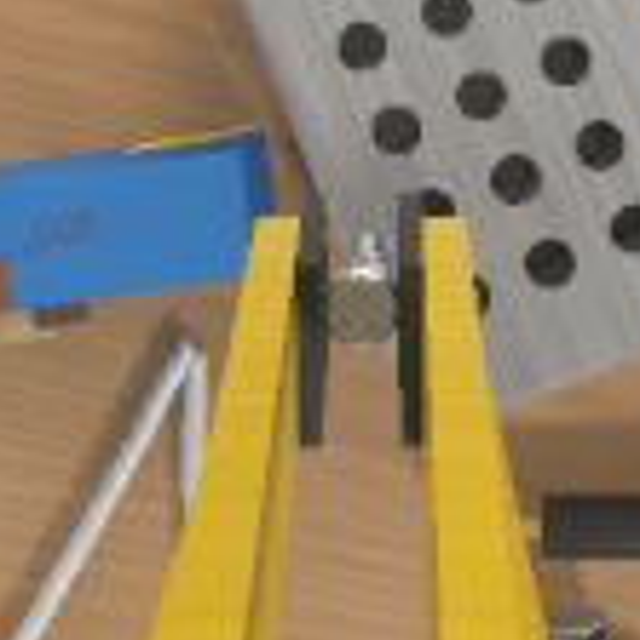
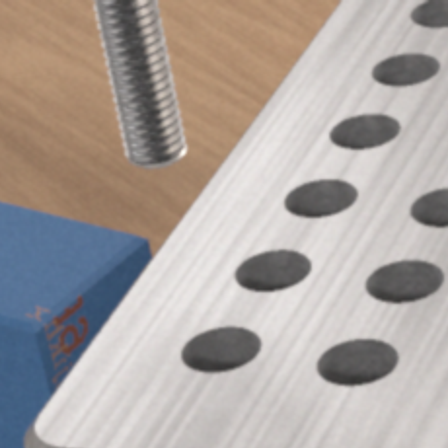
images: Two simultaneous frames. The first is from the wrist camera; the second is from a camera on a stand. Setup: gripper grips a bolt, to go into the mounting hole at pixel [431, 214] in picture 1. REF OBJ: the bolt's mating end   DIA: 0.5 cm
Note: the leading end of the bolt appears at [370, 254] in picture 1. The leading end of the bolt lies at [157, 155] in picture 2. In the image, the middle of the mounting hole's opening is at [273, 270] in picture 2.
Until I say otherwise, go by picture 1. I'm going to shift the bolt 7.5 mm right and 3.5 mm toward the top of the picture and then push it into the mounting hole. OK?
Yes. It's already straight, so go ahead.
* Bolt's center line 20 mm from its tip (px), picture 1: [365, 281]
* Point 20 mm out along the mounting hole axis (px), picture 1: [435, 237]
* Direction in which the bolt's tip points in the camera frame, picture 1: [0.01, 0.02, 1.00]
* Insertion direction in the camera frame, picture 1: [0.00, 0.01, 1.00]
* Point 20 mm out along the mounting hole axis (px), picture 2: [233, 52]
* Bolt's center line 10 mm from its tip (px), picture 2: [133, 42]
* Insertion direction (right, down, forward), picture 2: [0.12, 0.79, 0.60]
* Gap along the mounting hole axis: 10.6 mm
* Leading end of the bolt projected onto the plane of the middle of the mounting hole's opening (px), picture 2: [180, 265]
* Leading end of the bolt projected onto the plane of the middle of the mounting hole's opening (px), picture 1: [371, 241]
